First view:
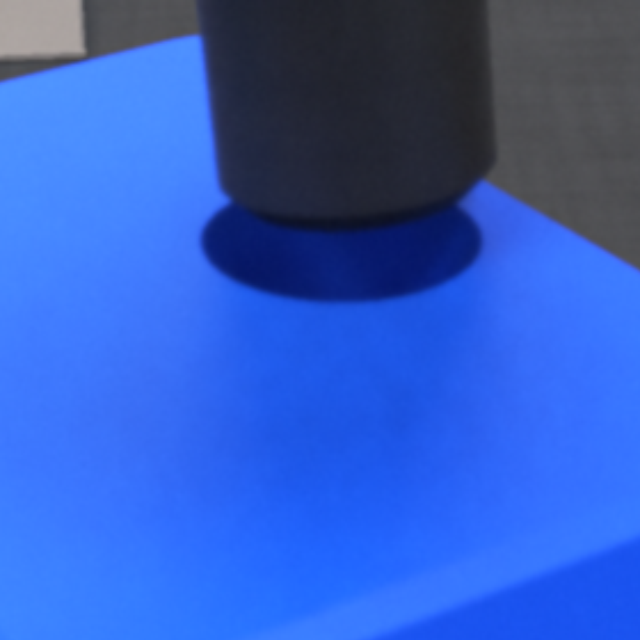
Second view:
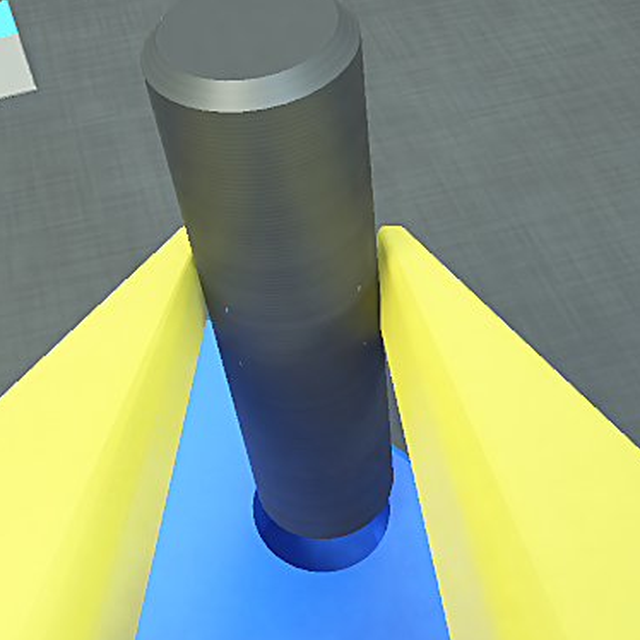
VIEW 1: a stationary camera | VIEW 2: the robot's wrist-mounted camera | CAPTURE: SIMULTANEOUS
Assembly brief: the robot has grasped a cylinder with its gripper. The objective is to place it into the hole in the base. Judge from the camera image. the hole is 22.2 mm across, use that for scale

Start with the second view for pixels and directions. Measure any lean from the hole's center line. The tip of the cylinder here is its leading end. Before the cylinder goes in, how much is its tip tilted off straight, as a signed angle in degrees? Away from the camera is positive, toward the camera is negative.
-3°

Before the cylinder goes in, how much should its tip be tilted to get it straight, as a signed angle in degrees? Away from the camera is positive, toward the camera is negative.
+3°

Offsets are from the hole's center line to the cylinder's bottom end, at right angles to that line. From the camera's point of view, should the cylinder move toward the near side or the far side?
Toward the near side.
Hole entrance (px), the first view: [341, 238]
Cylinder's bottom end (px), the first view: [358, 190]
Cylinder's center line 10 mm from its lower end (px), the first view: [347, 65]
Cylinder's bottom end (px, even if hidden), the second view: [325, 482]
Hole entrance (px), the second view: [321, 505]
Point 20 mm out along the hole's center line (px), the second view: [324, 444]
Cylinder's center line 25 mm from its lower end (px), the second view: [310, 391]
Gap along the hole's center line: 2.9 mm
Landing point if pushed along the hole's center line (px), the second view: [325, 490]
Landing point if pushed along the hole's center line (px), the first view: [358, 224]

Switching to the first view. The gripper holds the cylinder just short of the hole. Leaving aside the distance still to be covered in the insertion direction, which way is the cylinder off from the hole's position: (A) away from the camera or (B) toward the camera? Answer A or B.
A

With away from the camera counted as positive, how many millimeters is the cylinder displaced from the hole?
2.4 mm
